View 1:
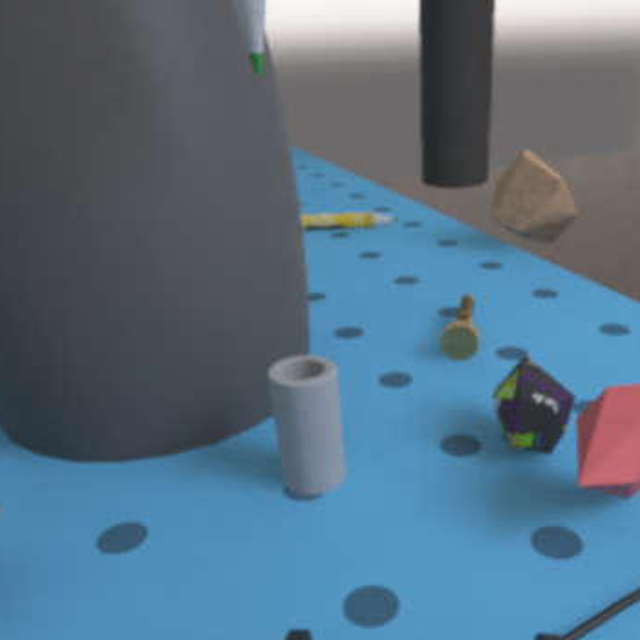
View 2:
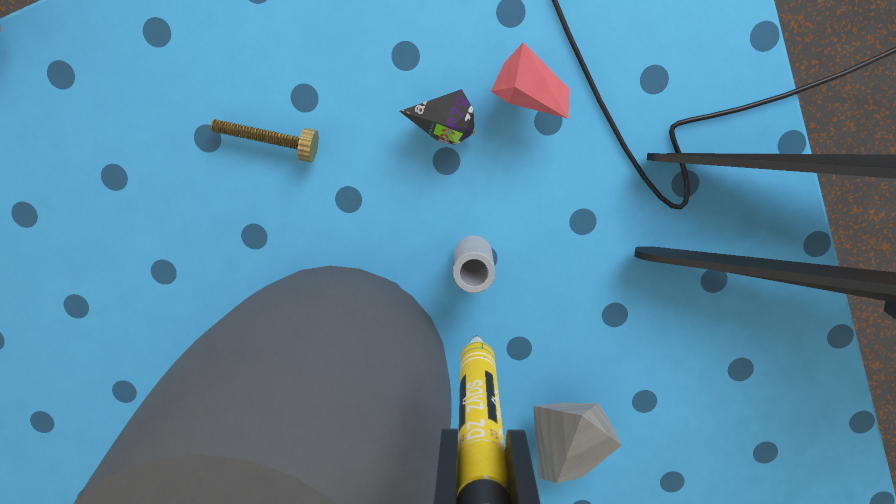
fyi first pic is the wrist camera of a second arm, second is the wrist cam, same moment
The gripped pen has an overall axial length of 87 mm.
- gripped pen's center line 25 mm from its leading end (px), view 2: (478, 371)
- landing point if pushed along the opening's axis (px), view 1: (295, 369)
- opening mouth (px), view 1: (301, 369)
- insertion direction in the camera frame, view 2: [0.02, -0.24, 0.97]
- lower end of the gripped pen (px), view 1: (258, 75)
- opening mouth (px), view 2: (474, 273)
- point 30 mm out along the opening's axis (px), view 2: (474, 295)
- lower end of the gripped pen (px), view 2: (476, 336)
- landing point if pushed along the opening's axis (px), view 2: (474, 277)

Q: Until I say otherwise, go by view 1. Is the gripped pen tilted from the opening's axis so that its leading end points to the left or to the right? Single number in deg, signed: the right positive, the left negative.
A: 0
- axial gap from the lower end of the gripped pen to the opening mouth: 66 mm
